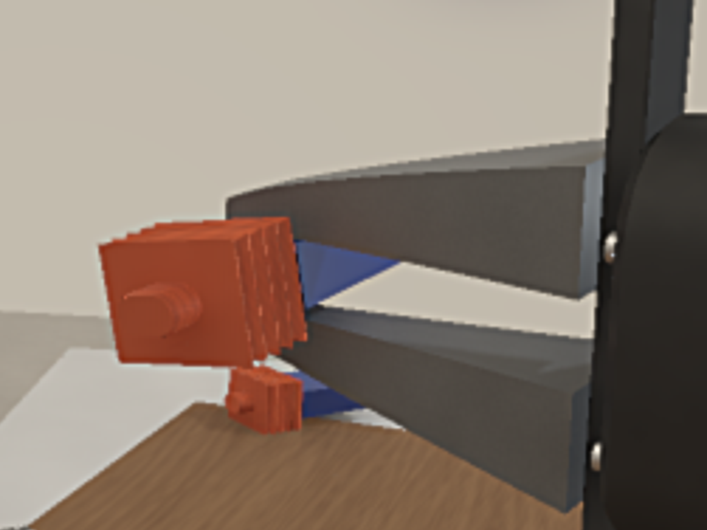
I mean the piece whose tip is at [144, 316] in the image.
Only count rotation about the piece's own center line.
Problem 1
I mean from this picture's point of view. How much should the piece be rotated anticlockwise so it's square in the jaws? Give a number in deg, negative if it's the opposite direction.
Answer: -9
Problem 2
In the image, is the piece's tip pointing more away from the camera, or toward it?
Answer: Toward
